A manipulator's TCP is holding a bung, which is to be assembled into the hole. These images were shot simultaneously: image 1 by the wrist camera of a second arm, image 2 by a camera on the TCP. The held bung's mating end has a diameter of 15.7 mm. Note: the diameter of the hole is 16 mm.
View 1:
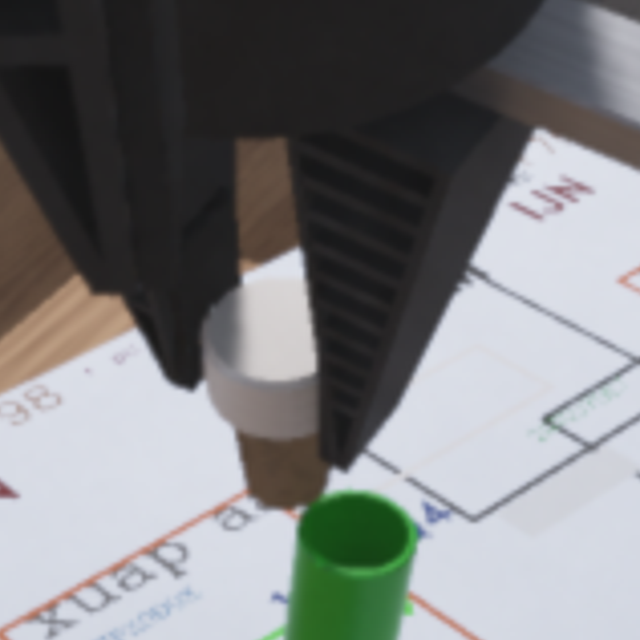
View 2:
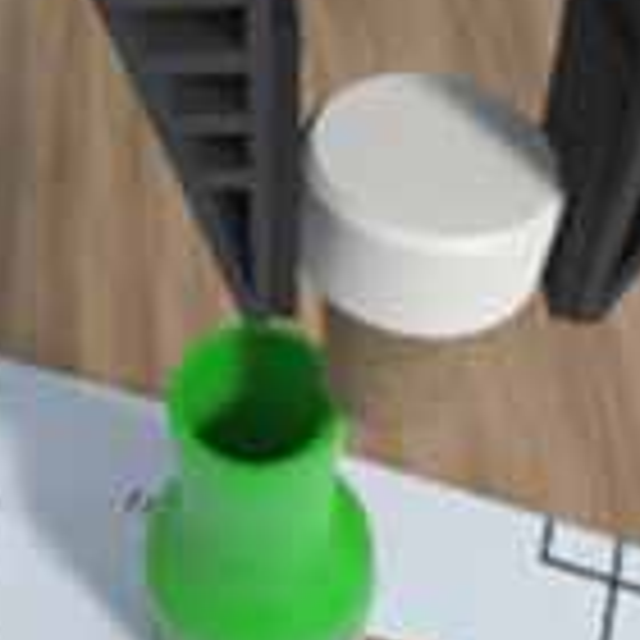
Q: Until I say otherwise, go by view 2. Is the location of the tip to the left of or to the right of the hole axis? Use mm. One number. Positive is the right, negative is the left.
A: 13
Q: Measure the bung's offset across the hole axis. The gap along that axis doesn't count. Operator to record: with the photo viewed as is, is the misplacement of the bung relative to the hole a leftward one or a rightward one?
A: Rightward
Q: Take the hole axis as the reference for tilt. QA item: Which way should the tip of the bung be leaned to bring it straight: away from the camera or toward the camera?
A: The tip should be leaned 8° away from the camera.
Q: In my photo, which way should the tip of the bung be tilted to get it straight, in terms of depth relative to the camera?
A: Away from the camera
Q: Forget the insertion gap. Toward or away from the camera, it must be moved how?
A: Toward the camera
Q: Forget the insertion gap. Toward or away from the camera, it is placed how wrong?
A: Too far away from the camera
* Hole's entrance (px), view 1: (357, 531)
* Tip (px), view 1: (287, 476)
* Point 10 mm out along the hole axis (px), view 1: (365, 484)
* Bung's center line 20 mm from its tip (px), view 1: (282, 386)
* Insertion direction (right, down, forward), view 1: [-0.06, 0.62, 0.79]
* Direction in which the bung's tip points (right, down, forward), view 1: [0.06, 0.55, 0.83]
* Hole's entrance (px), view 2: (256, 396)
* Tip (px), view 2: (386, 379)
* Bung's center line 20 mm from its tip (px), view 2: (415, 246)
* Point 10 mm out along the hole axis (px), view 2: (255, 348)
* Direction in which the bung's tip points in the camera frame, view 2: [-0.01, 0.44, 0.90]
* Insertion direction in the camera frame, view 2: [0.04, 0.32, 0.95]
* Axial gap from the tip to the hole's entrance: 4 mm
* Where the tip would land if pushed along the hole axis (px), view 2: (382, 395)
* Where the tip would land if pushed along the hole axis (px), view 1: (285, 492)
